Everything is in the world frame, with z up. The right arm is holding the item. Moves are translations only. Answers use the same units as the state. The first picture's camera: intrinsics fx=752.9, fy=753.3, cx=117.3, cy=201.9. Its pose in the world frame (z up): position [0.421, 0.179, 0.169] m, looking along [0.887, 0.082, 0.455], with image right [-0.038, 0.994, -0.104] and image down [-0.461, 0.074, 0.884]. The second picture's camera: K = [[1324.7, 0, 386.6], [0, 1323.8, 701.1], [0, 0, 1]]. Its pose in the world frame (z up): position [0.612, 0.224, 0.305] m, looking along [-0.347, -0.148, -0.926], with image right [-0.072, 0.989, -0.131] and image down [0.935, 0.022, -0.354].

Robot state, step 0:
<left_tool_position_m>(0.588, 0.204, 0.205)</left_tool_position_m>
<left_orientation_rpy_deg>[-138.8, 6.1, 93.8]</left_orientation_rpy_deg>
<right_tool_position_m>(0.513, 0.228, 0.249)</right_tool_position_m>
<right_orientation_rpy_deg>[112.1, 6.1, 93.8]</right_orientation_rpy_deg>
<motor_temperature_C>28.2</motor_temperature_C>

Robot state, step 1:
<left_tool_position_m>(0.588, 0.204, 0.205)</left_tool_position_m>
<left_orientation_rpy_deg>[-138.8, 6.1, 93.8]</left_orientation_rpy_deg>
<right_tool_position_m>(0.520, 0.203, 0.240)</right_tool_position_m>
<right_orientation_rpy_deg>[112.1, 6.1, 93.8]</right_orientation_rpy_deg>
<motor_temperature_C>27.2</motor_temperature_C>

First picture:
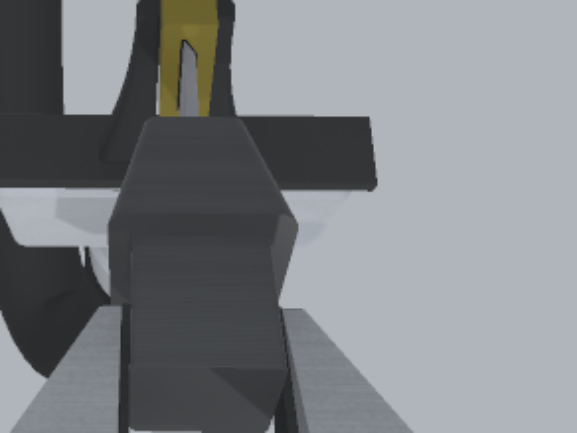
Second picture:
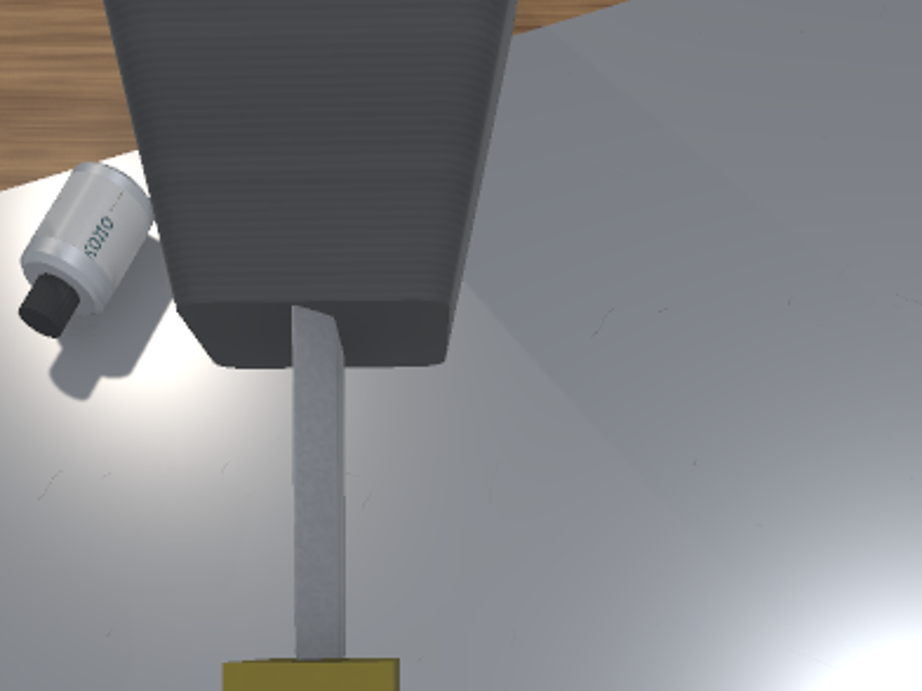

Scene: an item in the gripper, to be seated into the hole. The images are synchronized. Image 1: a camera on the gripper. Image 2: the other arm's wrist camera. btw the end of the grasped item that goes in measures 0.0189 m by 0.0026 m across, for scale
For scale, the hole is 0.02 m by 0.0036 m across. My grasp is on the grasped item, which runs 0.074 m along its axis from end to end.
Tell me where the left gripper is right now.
(0.588, 0.204, 0.205)
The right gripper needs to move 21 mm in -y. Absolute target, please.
(0.520, 0.182, 0.240)
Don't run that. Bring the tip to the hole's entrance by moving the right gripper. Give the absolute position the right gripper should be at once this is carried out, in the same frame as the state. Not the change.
(0.520, 0.203, 0.240)
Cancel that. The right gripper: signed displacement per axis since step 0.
(0.007, -0.025, -0.009)
